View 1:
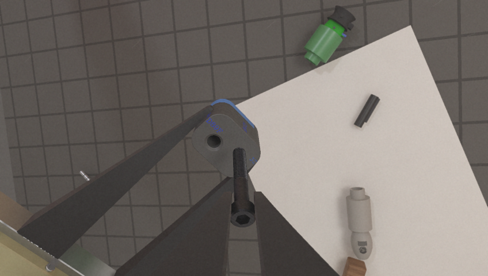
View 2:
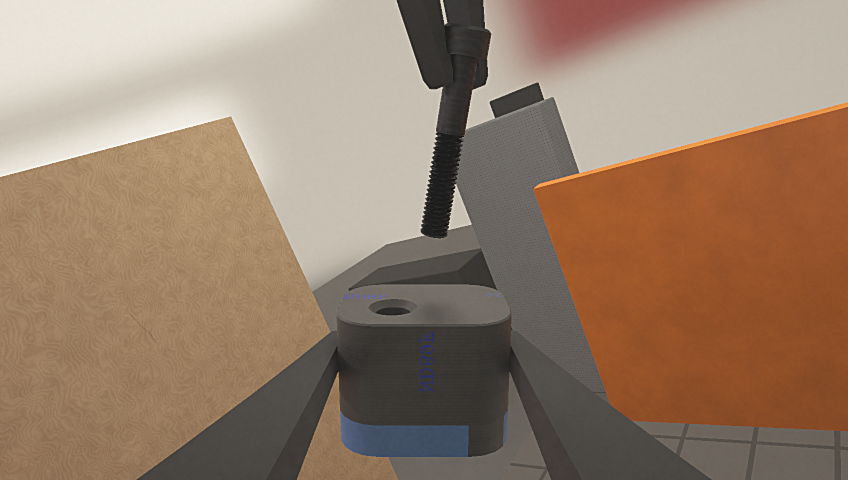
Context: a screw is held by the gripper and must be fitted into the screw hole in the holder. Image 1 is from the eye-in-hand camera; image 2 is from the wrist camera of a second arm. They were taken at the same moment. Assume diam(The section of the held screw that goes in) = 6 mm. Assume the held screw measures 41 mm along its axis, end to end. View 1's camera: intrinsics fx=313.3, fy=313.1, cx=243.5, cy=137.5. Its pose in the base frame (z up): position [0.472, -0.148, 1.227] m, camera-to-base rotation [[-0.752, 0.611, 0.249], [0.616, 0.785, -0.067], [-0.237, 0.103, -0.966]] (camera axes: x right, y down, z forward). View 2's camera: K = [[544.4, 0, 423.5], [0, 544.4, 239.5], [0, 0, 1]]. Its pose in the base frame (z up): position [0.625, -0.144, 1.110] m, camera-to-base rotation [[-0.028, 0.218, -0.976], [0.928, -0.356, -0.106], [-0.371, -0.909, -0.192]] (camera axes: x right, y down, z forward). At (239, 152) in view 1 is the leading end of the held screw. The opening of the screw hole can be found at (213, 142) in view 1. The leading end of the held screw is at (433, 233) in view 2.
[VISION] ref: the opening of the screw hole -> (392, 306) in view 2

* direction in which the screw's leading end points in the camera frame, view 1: [-0.04, -0.54, 0.84]
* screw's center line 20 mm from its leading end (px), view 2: (449, 138)
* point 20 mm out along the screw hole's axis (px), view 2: (391, 206)
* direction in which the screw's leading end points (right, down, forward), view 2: [-0.15, 0.94, 0.30]
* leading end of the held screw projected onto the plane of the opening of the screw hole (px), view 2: (433, 291)
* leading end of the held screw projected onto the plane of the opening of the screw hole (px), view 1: (239, 141)
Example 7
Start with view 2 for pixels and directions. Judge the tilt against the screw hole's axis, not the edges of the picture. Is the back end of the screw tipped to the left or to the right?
right
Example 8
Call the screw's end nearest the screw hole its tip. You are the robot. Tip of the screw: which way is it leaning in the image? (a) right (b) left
b
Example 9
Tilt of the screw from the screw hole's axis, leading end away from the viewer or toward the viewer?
away
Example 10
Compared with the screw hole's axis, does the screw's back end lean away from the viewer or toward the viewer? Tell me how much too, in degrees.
5.3 degrees toward
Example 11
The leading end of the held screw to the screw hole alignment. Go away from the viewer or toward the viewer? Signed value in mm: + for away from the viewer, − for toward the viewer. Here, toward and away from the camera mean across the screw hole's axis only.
-9.7
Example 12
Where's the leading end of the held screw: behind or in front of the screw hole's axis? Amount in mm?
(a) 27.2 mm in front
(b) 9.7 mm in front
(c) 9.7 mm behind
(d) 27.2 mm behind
c
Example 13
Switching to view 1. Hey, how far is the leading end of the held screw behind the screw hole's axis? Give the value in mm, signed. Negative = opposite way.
-2.2
